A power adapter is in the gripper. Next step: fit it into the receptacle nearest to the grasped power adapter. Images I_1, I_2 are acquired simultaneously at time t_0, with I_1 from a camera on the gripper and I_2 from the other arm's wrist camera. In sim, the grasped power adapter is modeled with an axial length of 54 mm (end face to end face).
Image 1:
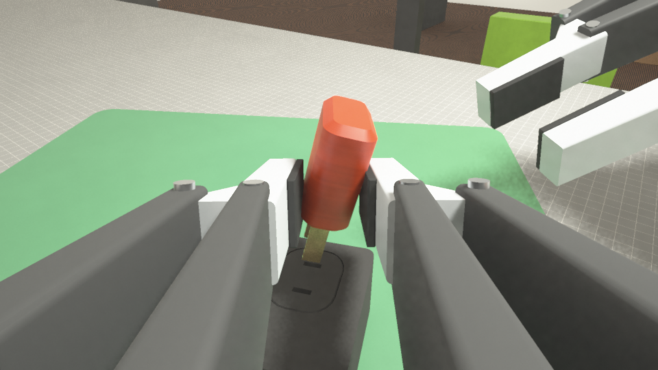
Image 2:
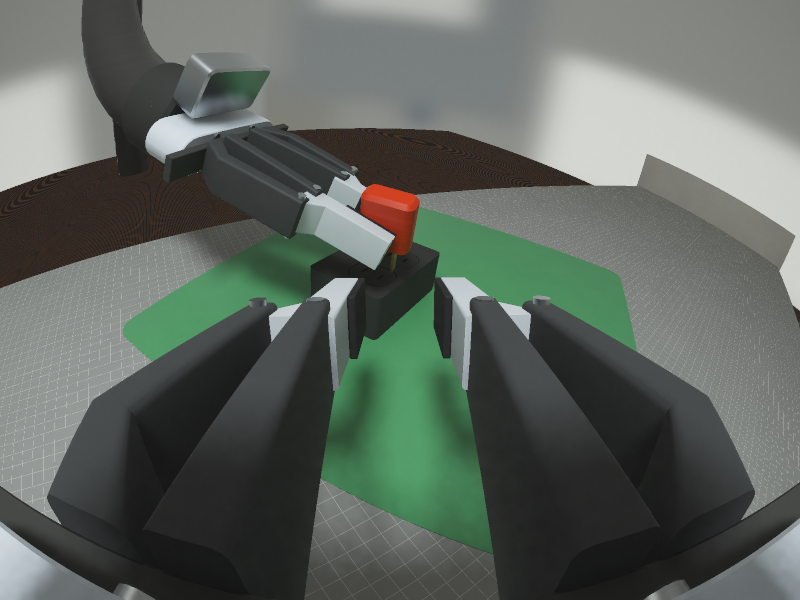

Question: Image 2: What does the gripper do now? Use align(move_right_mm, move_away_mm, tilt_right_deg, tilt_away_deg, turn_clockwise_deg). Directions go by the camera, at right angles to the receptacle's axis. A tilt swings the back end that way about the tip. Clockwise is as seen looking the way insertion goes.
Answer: align(-5.9, 3.3, 0, 15, 15)
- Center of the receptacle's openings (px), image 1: (307, 277)
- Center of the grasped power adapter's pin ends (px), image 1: (311, 248)
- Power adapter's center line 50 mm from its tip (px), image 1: (347, 122)
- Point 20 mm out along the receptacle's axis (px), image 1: (304, 235)
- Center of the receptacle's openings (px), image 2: (372, 273)
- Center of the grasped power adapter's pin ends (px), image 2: (382, 266)
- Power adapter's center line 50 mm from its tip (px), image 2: (390, 199)
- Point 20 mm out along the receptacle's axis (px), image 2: (375, 245)
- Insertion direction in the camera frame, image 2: [-0.13, 0.81, 0.57]
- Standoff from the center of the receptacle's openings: 7.6 mm
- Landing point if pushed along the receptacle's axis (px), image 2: (381, 277)
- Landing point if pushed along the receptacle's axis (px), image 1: (312, 264)
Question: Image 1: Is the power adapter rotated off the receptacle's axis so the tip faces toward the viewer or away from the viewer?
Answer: Toward
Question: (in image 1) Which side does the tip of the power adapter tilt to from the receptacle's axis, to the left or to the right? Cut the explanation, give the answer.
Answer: Left
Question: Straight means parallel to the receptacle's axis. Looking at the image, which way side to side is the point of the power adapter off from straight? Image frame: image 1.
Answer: Left
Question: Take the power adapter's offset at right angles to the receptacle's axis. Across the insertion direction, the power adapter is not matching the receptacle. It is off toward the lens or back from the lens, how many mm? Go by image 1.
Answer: Back from the lens, 6.5 mm.
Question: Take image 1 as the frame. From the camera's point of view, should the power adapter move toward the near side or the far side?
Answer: Toward the near side.
